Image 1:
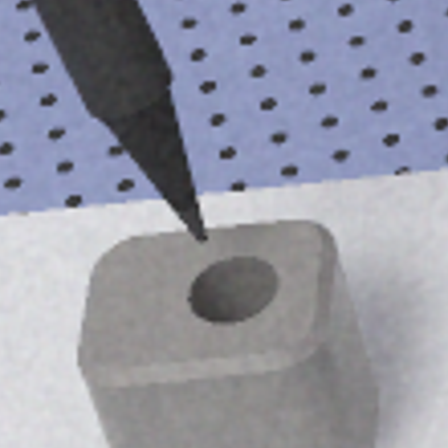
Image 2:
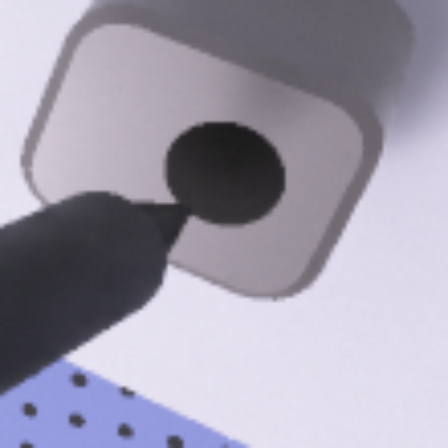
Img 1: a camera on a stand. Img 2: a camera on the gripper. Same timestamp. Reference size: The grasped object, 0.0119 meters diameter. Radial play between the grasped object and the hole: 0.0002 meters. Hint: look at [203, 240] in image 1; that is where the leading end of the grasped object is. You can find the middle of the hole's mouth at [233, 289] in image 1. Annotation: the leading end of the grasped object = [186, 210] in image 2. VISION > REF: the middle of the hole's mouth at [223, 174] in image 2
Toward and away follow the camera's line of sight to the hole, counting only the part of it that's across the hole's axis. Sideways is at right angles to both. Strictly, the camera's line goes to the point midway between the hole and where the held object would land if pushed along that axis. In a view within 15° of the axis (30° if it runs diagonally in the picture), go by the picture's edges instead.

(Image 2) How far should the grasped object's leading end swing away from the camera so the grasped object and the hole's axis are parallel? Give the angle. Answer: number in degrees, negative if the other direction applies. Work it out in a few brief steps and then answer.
Leading end at [186, 210]
30 mm back along its center line: [81, 264]
If it were straight, that would be at [117, 347]
The difference has a component of 53.0 px toward the camera
At about 9.53 px/mm, that's 53.0 / 9.53 = 5.6 mm
Its back end leans asin(5.6 / 30) = 11° that way, so its leading end points away from the camera
Answer: -11
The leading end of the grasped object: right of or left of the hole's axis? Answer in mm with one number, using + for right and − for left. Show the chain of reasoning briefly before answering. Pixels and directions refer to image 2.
Leading end at [186, 210], hole at [223, 174]
Gap along the axis ≈ 10.5 mm
Pushed straight in, it lands at [206, 170]
Its miss has a component of 17.5 px left
Scale that way ≈ 9.93 px/mm
Offset = 17.5 / 9.93 = 1.8 mm
Answer: -1.8
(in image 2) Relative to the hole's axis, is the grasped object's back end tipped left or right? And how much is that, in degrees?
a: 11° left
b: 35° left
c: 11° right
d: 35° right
a
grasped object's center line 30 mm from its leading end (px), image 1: [114, 61]
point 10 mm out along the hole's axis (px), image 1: [217, 239]
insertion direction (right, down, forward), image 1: [0.06, 0.75, 0.65]
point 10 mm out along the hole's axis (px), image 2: [205, 212]
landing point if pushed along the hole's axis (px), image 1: [220, 293]
